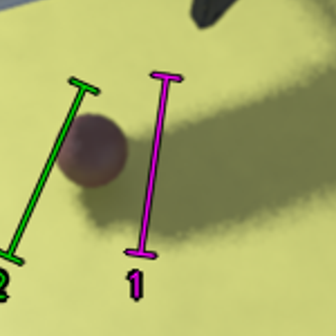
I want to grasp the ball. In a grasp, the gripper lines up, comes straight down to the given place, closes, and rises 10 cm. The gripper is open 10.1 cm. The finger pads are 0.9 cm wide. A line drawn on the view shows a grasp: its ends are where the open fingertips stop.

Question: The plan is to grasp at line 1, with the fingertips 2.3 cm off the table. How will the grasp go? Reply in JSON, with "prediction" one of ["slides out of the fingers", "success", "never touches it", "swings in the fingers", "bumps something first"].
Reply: {"prediction": "never touches it"}
